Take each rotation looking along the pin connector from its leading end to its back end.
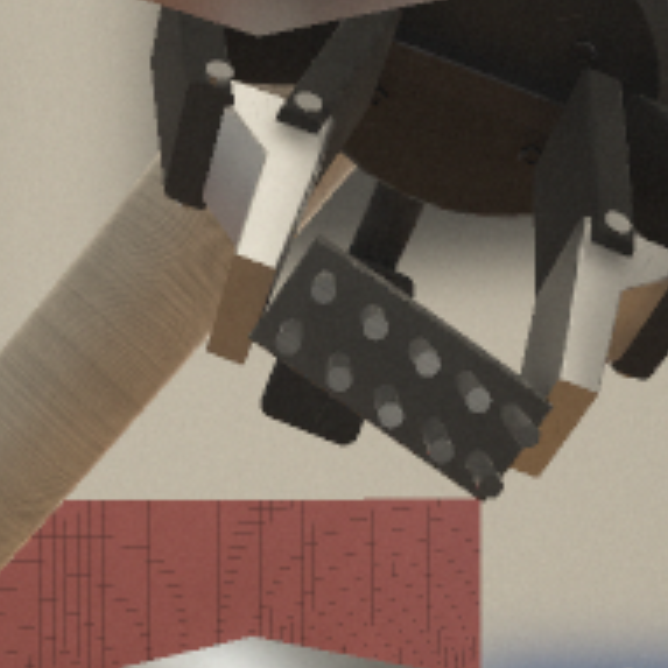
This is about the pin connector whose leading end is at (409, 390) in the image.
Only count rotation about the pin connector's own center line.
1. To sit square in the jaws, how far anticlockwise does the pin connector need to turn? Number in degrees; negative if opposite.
14.1

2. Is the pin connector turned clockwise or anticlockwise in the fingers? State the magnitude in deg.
clockwise, 14.1°
